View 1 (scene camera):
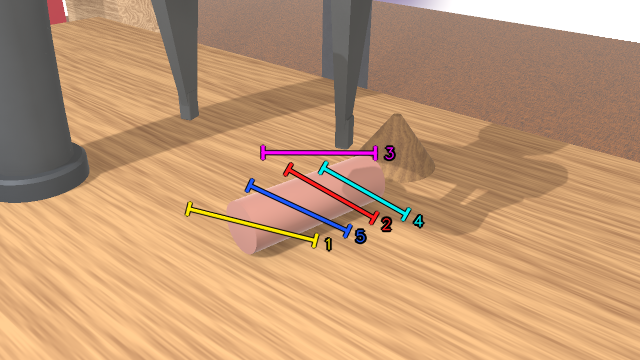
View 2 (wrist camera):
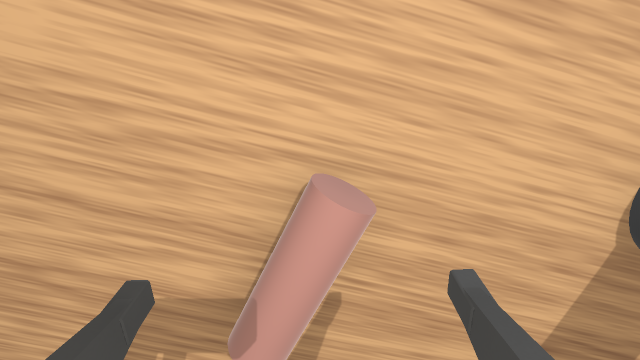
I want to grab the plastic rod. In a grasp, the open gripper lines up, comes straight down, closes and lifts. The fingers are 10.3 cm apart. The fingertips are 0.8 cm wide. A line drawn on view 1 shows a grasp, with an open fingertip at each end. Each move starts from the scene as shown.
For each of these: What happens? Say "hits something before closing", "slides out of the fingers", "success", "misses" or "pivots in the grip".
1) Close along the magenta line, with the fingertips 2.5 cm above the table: misses
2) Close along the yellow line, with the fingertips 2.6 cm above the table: slides out of the fingers
